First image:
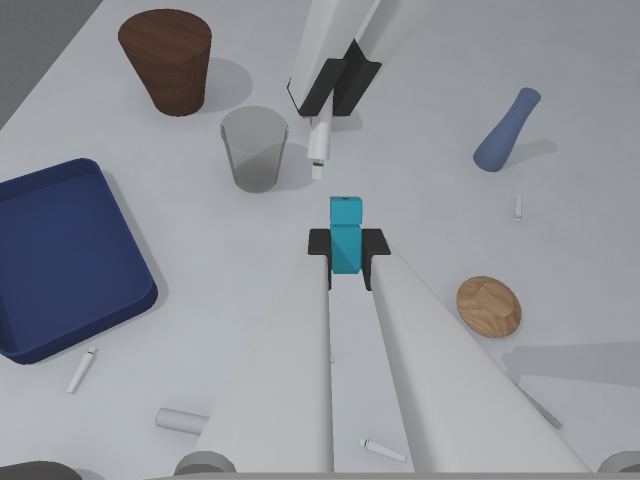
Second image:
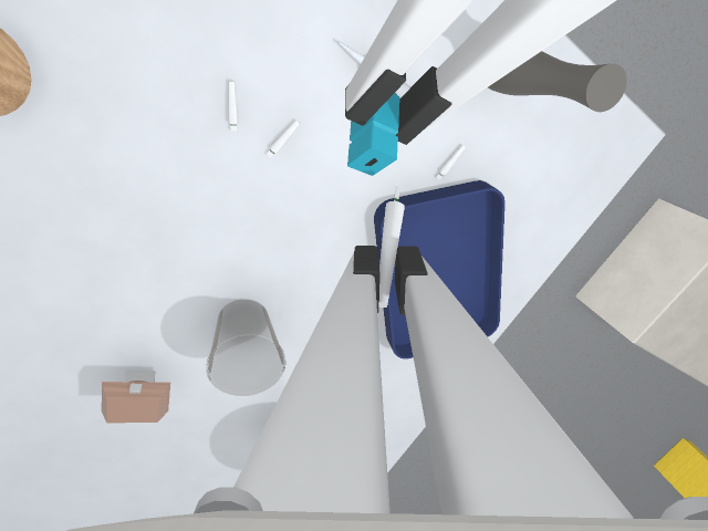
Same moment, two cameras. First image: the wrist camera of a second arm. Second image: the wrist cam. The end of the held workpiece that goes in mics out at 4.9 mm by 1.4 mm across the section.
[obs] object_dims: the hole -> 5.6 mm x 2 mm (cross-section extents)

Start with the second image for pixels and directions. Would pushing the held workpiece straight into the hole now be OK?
No. Swing the held workpiece's back end 5° right and 4° away from the camera, pivoting on its tip. Roll it 33° clockwise, as seen from its back end. Shift the held workpiece 8.3 mm left and 4.9 mm toward the camera. Then push it straight in.
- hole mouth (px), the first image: (345, 198)
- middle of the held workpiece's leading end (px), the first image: (316, 179)
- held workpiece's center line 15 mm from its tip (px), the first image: (320, 131)
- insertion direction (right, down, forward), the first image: [0.00, 0.98, 0.19]
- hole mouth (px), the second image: (371, 162)
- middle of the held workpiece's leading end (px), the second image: (397, 190)
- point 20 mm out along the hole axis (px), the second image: (367, 223)
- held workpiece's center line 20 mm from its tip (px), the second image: (389, 248)
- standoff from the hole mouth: 6.3 mm
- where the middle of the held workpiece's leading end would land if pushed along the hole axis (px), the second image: (398, 171)
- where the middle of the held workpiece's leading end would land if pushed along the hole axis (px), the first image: (316, 198)
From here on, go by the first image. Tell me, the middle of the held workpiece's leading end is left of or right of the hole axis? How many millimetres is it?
9.6 mm left
